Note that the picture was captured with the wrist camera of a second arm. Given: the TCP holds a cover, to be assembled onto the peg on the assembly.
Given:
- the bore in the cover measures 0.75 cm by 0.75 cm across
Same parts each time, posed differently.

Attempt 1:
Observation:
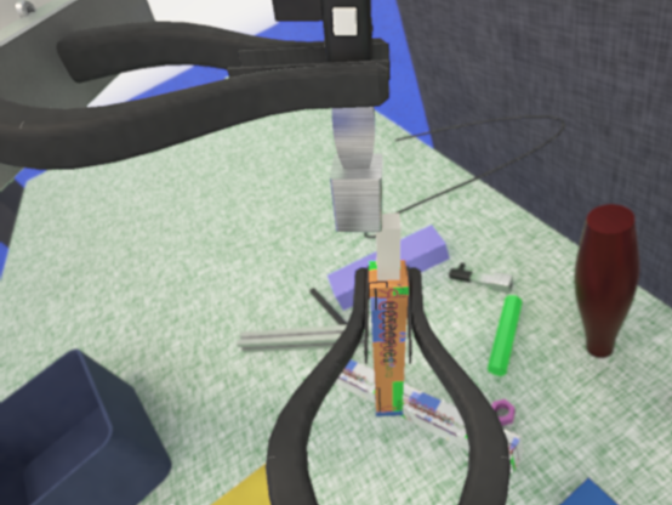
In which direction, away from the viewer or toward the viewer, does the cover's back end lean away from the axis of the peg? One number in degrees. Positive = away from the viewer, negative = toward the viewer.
3

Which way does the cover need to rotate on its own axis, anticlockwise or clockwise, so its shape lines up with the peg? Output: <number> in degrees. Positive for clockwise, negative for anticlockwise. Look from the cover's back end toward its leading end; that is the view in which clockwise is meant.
-4

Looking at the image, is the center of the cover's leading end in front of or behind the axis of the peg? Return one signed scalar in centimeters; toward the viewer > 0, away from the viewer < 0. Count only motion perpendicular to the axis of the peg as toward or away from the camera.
0.18
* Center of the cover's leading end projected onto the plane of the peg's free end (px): (360, 225)
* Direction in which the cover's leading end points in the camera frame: [0.01, 0.71, 0.71]
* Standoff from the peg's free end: 0.26 cm

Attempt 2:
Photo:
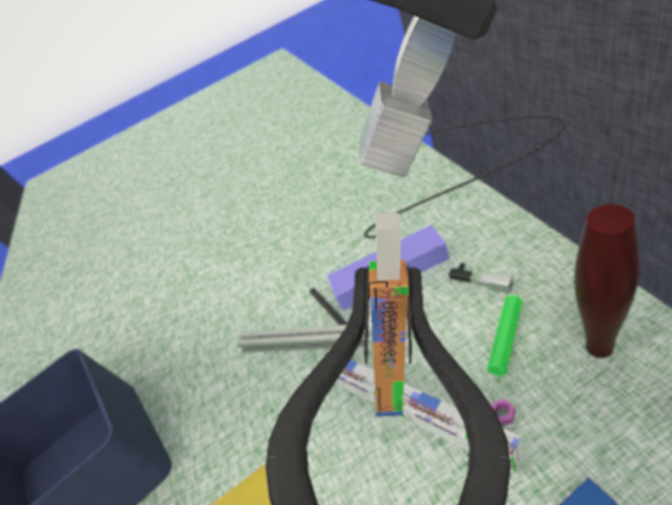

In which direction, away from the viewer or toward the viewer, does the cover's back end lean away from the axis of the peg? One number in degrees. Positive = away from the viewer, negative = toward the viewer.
2

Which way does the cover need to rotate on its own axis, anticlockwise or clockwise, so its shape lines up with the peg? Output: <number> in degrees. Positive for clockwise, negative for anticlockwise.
0

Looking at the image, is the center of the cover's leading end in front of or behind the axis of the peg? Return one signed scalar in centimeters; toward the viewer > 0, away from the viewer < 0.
-0.37
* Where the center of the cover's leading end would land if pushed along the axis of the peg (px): (382, 212)
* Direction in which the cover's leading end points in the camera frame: [-0.35, 0.66, 0.67]
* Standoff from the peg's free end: 1.77 cm

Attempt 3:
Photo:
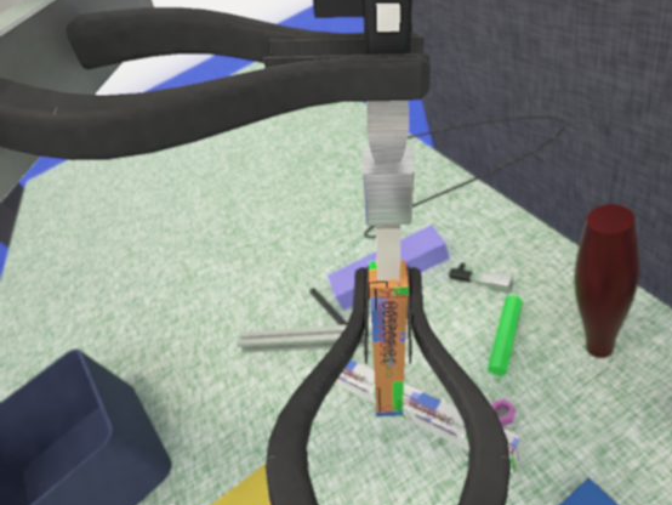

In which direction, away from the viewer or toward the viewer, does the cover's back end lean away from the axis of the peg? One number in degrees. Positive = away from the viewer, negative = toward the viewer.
0

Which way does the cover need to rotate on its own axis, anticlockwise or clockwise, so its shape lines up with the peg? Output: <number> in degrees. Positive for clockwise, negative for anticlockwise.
0

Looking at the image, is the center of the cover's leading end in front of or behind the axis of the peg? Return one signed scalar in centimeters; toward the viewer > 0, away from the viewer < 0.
0.00
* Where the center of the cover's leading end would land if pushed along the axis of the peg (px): (387, 220)
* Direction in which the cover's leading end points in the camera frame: [0.00, 0.68, 0.74]
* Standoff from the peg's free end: 0.34 cm

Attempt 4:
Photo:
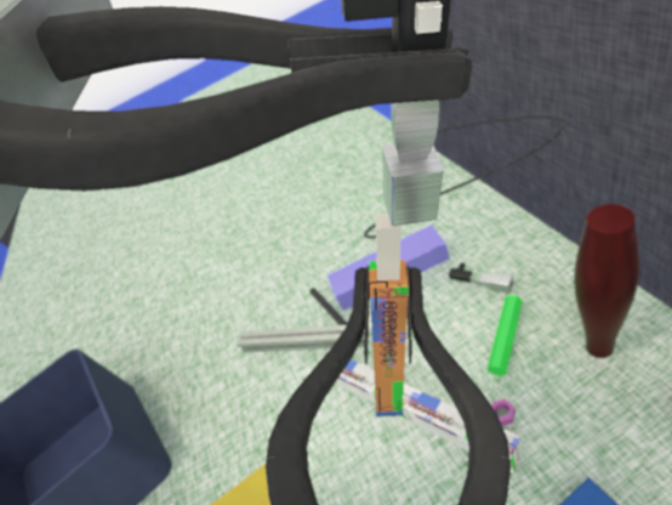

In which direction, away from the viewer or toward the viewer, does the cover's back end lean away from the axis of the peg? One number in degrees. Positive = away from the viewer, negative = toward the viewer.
-6

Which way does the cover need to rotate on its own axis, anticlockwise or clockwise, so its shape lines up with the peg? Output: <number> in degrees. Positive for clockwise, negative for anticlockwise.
9

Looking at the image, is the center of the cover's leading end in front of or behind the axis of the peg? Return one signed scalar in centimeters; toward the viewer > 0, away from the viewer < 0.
0.21
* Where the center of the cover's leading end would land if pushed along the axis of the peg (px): (408, 225)
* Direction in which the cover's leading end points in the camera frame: [0.00, 0.59, 0.80]
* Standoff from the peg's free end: 0.64 cm

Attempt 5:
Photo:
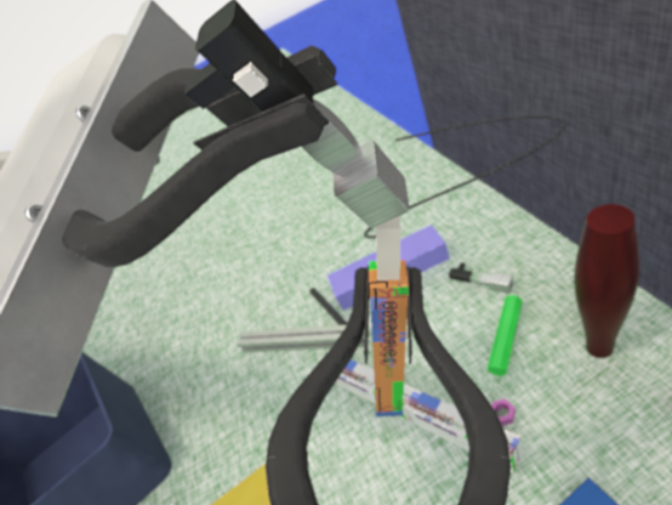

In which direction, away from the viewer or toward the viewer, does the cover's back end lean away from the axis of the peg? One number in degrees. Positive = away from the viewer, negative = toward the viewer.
-16

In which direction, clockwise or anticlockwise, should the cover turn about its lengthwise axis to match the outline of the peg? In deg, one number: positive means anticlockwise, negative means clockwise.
1

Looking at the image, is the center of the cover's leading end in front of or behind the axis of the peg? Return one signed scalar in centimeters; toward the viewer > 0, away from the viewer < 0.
0.00
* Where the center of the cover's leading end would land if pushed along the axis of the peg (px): (388, 220)
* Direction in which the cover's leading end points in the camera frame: [0.51, 0.39, 0.77]
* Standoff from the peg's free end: 0.63 cm
